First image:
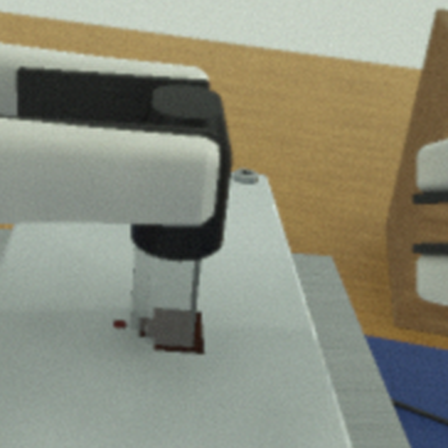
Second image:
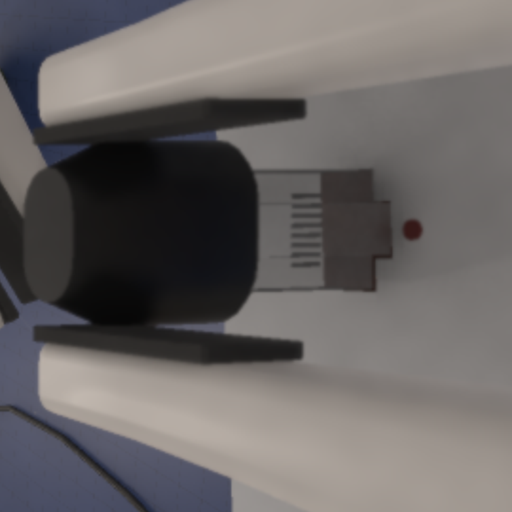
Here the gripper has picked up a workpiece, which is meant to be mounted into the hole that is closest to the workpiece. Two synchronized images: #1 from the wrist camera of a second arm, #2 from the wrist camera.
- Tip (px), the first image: (168, 323)
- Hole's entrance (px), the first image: (178, 330)
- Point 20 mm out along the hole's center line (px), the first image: (193, 203)
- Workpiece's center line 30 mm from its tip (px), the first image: (185, 126)
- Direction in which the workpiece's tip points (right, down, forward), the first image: [-0.07, 0.86, 0.51]
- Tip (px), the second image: (349, 229)
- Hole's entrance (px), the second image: (347, 230)
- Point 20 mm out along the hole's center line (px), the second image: (170, 246)
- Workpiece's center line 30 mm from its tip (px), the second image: (79, 234)
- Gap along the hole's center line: 1 mm
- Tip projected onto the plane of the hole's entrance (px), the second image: (358, 228)
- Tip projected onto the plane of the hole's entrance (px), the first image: (167, 329)
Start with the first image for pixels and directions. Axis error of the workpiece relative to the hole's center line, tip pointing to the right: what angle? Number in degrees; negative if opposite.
1
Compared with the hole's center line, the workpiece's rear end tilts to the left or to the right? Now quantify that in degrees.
Left, 1°
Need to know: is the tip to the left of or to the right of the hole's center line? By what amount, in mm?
Left, 2 mm
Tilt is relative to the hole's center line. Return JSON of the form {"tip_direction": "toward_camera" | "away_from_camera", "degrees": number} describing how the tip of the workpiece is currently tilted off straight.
{"tip_direction": "away_from_camera", "degrees": 3}
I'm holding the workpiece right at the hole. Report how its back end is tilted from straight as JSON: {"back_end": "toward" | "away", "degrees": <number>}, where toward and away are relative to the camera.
{"back_end": "toward", "degrees": 3}
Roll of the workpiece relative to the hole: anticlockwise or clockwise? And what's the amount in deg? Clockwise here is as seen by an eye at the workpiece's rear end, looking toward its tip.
0°
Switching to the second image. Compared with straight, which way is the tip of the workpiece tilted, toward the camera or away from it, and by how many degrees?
Away from the camera, 2°
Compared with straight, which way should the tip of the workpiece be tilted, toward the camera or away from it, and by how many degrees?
Toward the camera, 2°
